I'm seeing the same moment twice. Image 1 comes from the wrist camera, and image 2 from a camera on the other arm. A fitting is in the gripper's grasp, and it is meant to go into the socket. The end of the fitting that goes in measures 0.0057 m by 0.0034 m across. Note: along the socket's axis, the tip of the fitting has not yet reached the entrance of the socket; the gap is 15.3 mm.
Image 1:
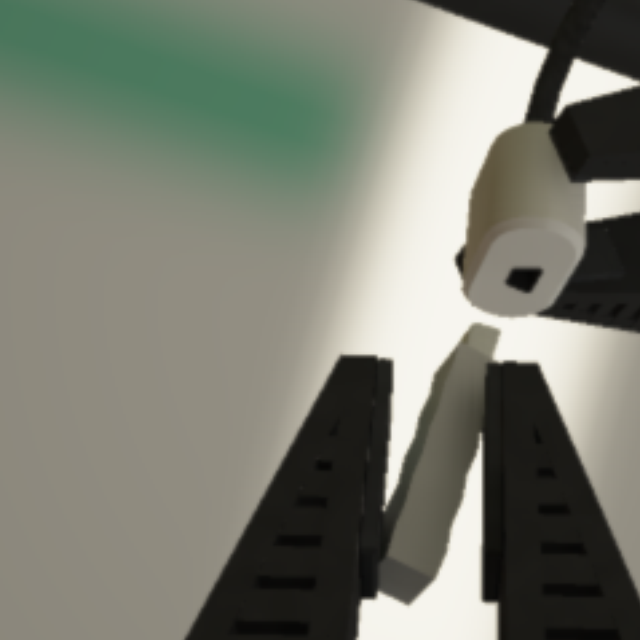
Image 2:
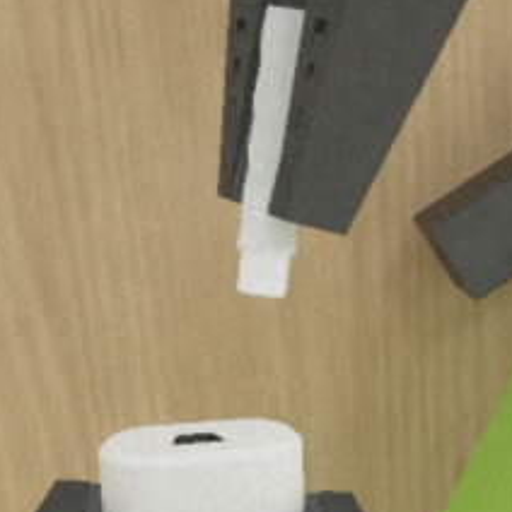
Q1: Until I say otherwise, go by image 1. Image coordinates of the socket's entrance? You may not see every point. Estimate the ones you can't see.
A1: (522, 278)

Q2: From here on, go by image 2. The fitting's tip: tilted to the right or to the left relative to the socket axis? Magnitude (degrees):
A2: Left, 8°

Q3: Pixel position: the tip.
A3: (260, 294)

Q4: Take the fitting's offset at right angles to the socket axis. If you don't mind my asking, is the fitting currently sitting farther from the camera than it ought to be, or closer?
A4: farther

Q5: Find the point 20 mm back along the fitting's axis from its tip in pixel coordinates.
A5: (280, 130)

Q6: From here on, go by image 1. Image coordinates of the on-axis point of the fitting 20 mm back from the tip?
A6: (434, 470)

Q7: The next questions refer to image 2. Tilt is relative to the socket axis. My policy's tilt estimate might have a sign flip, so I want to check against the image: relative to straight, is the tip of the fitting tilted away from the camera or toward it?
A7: The tip is tilted toward the camera.

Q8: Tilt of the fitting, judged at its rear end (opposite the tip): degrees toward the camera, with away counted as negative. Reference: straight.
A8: -15°

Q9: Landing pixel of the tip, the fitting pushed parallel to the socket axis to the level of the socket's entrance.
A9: (262, 414)

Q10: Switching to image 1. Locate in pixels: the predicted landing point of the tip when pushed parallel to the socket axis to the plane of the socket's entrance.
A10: (487, 228)

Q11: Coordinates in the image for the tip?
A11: (479, 336)

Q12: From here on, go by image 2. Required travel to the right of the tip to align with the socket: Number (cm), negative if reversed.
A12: -0.80

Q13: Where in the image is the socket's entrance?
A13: (196, 438)

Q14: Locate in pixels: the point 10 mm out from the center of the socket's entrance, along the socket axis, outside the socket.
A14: (194, 355)

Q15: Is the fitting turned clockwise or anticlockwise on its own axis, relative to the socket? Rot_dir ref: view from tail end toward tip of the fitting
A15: Clockwise

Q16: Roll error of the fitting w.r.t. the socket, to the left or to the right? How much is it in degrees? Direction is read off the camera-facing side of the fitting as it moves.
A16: Left, 10°

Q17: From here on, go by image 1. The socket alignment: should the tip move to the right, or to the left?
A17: Right

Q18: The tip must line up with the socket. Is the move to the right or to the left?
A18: Right

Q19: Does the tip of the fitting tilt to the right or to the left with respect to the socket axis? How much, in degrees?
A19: Right, 10°

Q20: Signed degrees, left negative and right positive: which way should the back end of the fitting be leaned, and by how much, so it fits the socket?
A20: +10°
